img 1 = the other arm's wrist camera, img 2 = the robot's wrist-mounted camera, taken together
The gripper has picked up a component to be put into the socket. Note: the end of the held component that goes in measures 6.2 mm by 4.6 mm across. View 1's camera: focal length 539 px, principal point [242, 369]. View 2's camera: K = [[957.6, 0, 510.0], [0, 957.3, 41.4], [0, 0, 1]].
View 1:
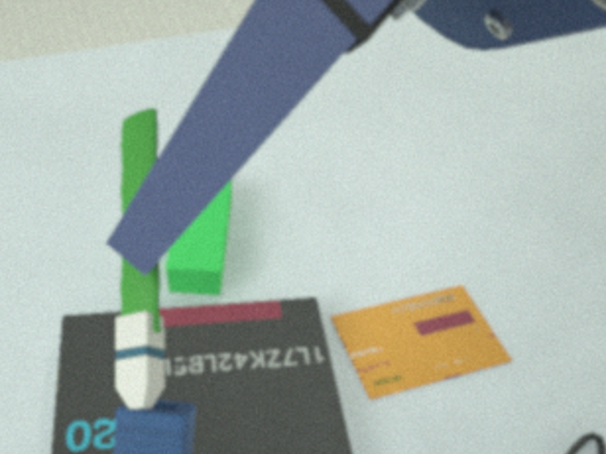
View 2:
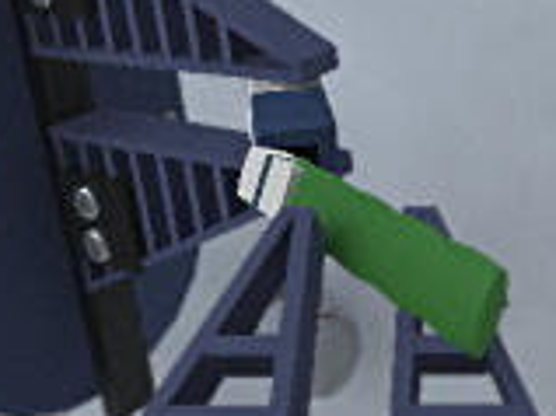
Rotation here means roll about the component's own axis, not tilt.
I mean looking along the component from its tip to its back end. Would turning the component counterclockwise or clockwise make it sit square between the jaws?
clockwise
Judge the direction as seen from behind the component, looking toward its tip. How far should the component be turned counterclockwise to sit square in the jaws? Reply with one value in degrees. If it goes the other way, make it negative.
21.8
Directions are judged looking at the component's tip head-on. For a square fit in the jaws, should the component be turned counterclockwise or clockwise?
clockwise
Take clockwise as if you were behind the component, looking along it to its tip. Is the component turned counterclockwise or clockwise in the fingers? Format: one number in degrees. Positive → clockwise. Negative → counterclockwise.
21.8
